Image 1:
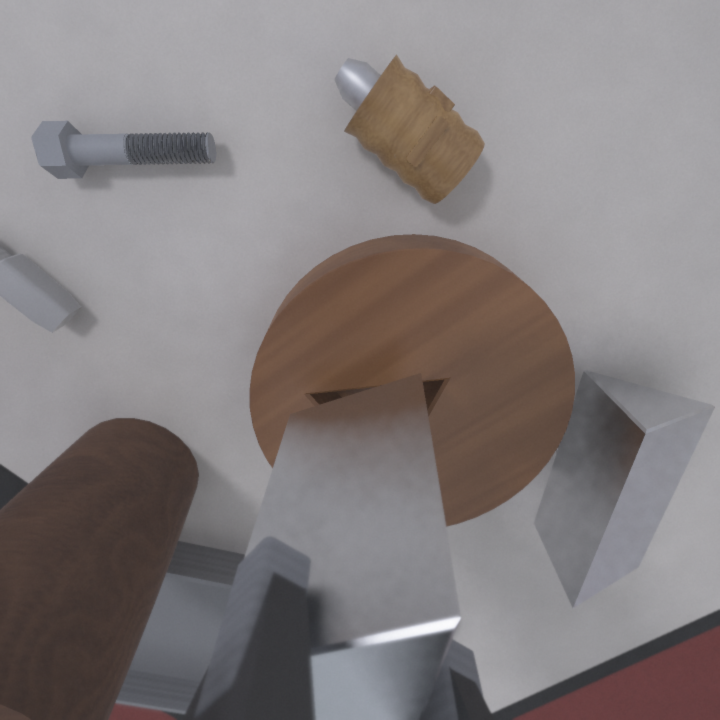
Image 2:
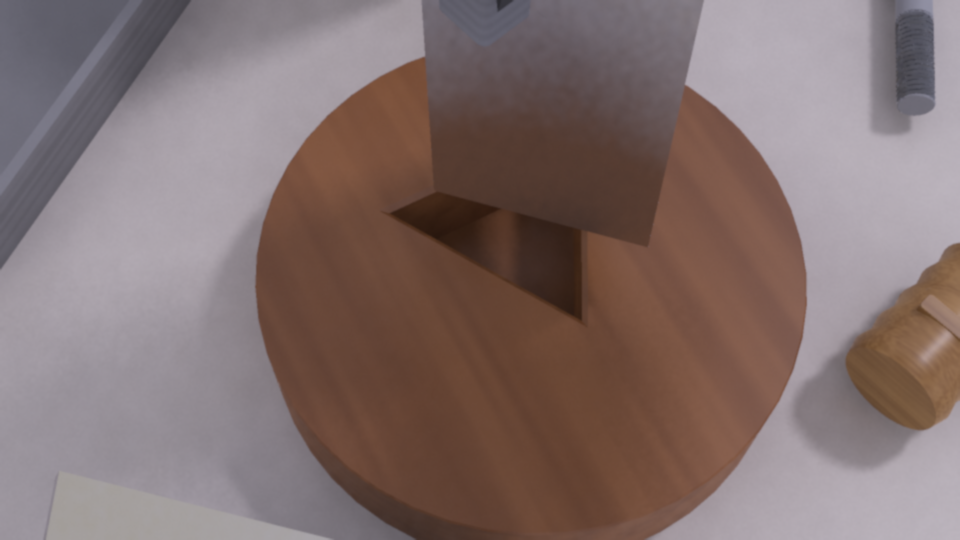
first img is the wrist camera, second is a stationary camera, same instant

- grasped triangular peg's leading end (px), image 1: [368, 424]
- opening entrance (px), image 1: [380, 421]
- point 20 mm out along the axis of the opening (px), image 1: [384, 461]
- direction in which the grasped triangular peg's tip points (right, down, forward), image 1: [0.04, -0.44, 0.90]
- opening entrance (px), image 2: [517, 214]
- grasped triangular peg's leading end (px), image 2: [556, 169]
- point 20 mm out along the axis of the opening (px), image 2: [521, 159]
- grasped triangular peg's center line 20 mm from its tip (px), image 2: [562, 103]
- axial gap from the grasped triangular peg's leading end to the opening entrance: 11.1 mm
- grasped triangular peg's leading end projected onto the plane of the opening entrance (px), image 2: [553, 199]
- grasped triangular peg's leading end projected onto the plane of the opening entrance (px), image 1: [367, 404]

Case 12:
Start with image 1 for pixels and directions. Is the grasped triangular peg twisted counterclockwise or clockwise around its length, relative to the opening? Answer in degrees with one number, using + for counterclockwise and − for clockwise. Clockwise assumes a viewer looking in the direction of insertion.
14.3

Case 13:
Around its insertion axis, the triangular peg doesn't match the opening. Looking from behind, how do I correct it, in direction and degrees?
Clockwise by 14.3°

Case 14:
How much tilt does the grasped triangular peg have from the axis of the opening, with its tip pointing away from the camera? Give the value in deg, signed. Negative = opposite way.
-1.0

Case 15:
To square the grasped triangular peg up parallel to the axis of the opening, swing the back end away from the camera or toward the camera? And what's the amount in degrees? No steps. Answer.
1.0° toward

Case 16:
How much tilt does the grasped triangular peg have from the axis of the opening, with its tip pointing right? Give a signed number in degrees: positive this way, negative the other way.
2.7

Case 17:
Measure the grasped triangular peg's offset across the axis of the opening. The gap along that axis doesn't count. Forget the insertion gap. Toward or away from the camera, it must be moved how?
Away from the camera

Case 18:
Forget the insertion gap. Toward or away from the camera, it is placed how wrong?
Too much toward the camera

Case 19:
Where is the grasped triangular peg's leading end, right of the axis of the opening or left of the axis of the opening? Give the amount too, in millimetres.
3.9 mm left

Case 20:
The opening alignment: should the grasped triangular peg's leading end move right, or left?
right
